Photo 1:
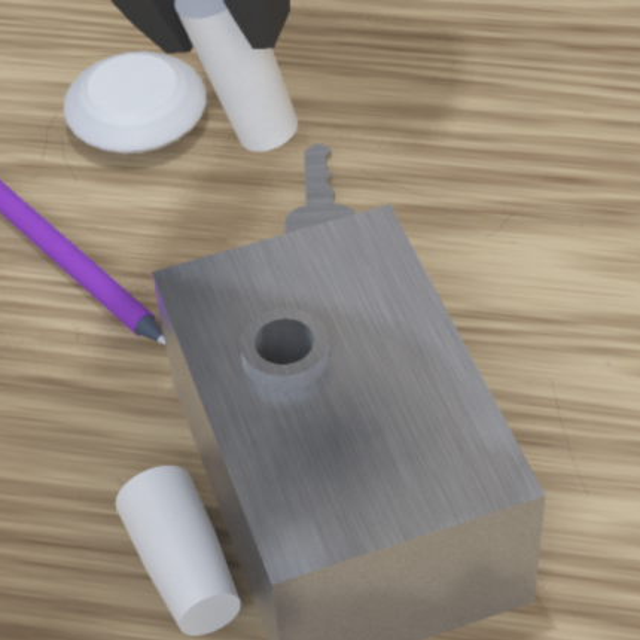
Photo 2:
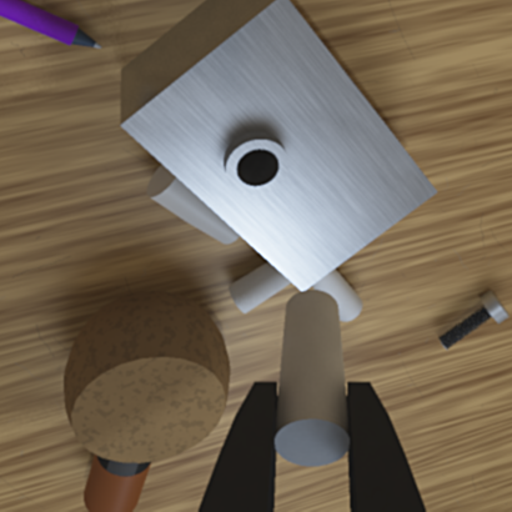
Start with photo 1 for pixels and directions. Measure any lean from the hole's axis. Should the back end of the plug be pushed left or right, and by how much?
Right, 14°
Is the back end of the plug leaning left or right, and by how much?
Left, 14°
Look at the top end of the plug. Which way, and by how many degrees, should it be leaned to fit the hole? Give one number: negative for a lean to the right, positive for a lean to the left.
-14°
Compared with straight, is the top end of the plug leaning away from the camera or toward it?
Away
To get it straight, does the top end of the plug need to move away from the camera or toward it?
Toward
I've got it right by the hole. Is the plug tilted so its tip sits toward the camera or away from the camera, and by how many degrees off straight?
Tip toward the camera, 4°
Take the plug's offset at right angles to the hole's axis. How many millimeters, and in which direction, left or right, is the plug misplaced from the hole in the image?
1.2 mm, right
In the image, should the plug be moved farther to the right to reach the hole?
No
